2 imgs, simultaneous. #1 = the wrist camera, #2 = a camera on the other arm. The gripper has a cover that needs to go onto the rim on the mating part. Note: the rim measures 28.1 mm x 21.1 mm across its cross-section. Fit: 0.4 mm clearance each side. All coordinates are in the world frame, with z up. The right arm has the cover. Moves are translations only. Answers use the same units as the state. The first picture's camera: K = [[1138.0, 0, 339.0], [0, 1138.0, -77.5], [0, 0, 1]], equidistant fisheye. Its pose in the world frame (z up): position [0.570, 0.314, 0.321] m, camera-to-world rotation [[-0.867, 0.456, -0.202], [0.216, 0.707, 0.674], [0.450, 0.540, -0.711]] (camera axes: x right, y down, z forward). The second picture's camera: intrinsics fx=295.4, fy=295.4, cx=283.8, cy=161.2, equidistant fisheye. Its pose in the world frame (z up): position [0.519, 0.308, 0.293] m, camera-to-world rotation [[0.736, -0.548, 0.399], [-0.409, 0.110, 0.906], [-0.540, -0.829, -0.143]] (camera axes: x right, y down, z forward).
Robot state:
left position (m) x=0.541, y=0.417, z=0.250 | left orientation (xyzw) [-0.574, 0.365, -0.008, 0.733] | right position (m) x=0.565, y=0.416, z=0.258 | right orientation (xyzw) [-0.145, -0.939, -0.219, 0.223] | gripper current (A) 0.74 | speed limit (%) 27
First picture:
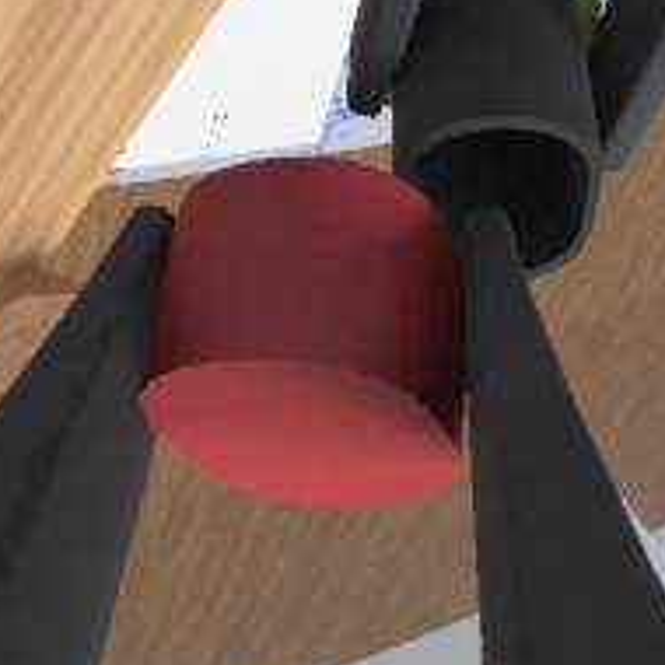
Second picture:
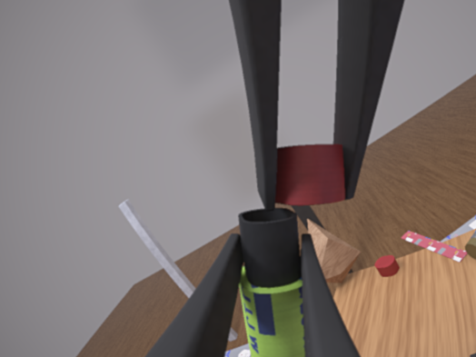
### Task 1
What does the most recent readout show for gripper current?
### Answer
0.74 A

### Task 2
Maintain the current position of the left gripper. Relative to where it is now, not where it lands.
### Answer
x=0.000, y=0.000, z=0.000
